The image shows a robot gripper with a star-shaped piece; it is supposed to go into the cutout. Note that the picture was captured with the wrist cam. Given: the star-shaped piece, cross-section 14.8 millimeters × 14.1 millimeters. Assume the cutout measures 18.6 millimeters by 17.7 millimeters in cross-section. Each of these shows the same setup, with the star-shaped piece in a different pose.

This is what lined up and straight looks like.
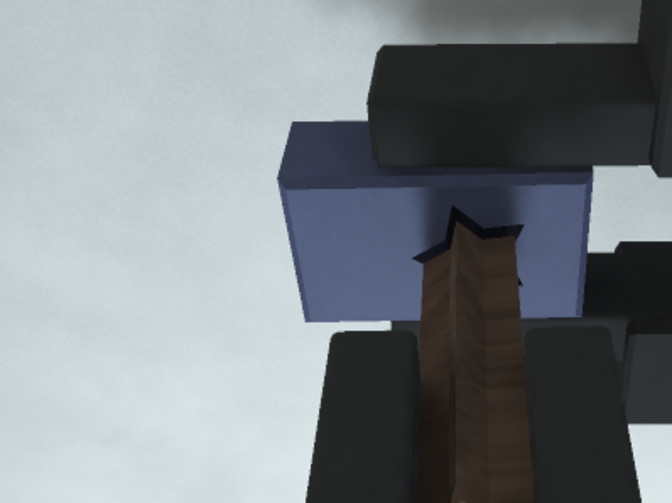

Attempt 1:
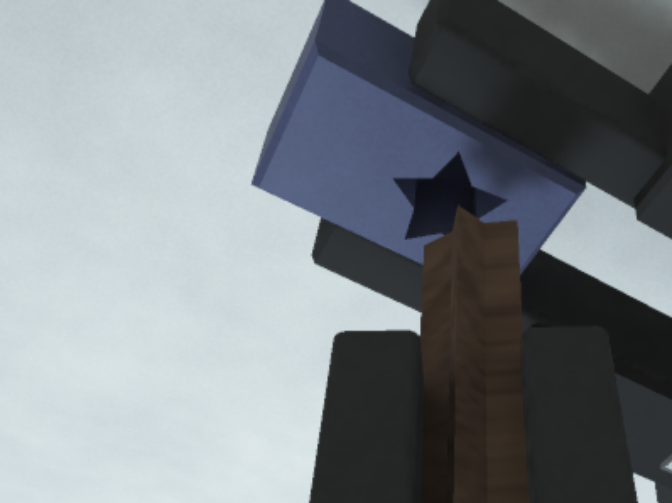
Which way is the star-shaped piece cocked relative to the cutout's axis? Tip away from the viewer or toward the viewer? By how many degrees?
toward, 5°
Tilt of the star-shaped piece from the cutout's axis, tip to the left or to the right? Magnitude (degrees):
left, 1°
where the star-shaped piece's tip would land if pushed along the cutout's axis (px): (475, 203)

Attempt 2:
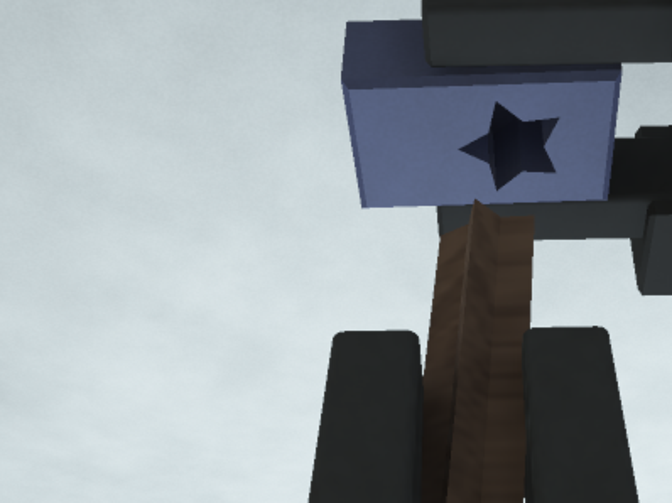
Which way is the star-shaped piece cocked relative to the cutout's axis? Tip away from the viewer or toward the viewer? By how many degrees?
toward, 1°
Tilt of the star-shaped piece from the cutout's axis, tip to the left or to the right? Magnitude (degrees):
right, 5°
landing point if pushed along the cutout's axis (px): (485, 117)

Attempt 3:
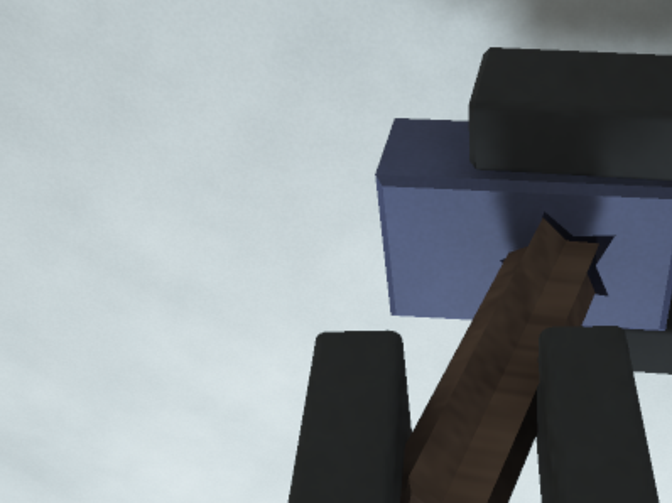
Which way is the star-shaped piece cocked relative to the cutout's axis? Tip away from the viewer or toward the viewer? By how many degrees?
toward, 2°
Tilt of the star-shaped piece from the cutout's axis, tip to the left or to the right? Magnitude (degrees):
right, 13°
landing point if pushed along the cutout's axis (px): (559, 252)

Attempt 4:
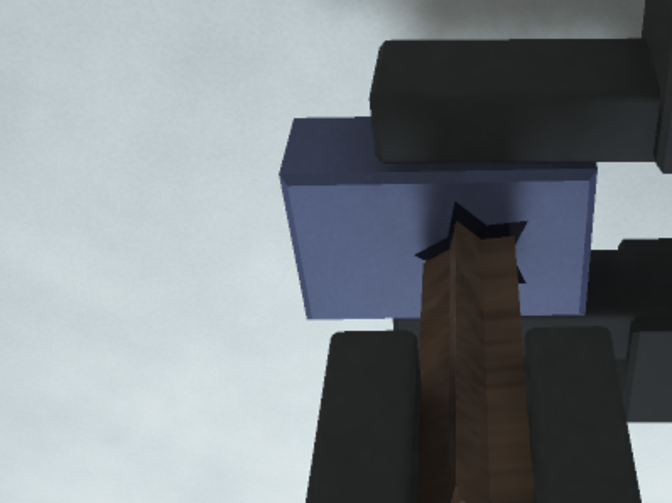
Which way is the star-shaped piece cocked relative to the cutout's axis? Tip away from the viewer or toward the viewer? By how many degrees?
0°
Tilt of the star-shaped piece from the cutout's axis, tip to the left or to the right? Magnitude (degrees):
0°
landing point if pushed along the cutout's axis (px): (473, 258)

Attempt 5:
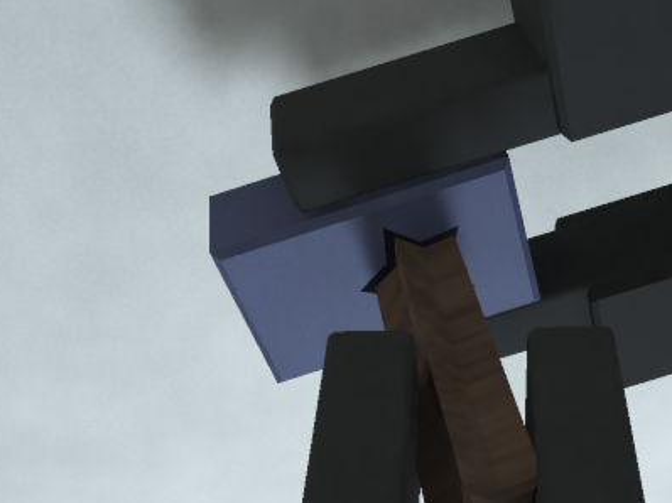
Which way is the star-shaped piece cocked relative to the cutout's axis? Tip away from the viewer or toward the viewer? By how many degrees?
0°
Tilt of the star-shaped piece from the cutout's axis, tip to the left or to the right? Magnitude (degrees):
0°
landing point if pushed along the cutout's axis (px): (421, 269)

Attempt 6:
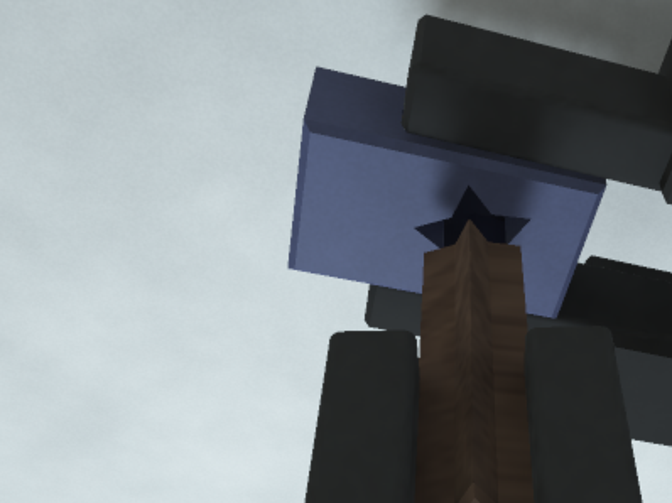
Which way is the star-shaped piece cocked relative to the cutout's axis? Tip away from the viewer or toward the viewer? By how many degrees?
0°
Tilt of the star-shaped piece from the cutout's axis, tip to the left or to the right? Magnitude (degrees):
0°
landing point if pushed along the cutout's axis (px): (473, 239)

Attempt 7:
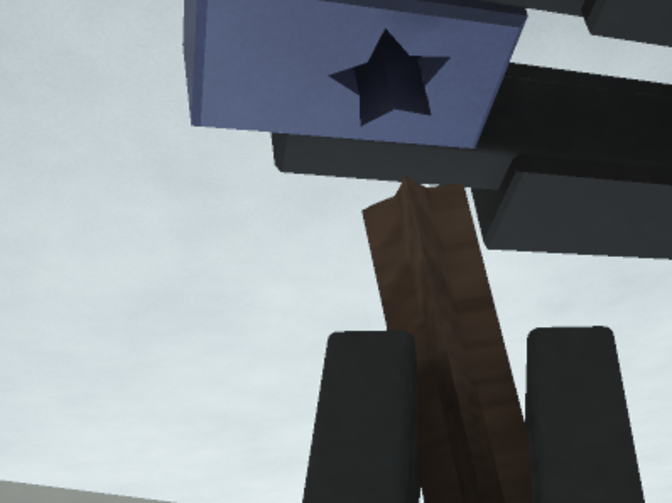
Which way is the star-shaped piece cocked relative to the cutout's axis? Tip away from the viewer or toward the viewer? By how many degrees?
toward, 6°
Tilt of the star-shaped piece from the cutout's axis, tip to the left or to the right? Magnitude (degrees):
0°
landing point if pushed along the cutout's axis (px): (389, 91)
